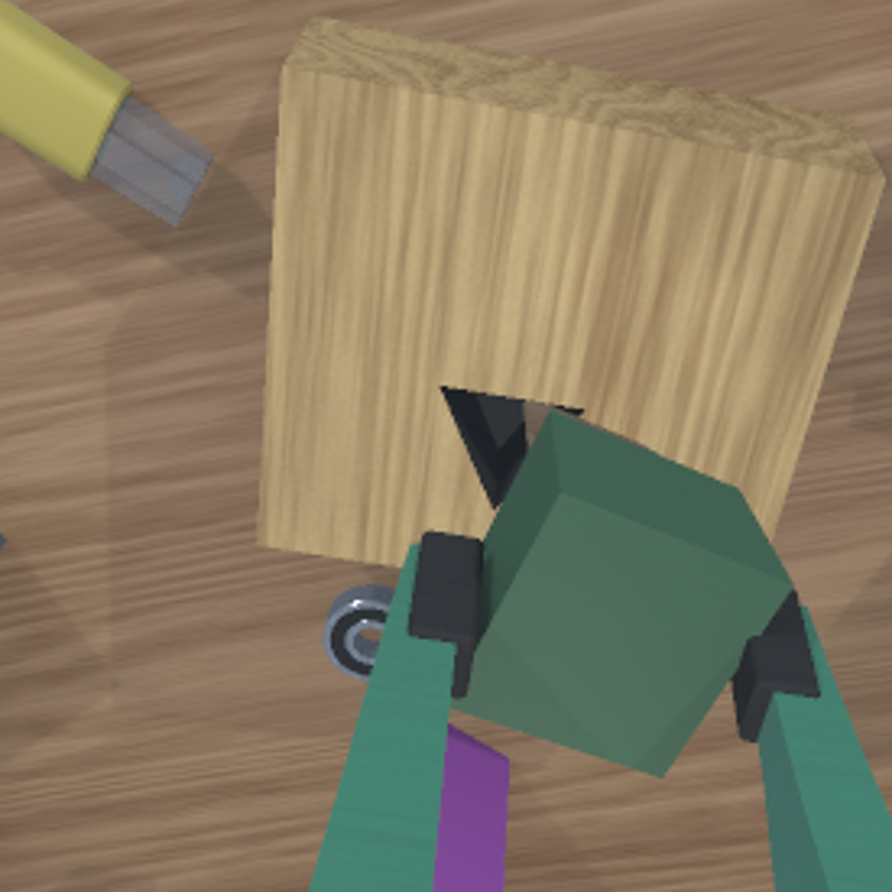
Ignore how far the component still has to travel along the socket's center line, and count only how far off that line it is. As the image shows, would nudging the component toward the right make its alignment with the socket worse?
Yes
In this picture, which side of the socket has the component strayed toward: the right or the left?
It has strayed toward the right.
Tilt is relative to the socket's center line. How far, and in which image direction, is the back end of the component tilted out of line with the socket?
5° to the right
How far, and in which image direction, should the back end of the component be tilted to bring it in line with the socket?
5° to the left
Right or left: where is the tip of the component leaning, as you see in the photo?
left
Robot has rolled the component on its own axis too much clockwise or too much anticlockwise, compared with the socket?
clockwise
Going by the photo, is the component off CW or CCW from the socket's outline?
It's off 16° CW.
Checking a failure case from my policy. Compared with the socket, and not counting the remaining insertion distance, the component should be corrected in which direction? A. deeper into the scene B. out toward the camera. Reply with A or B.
A
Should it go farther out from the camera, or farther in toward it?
Farther out from the camera, 20.0 mm.
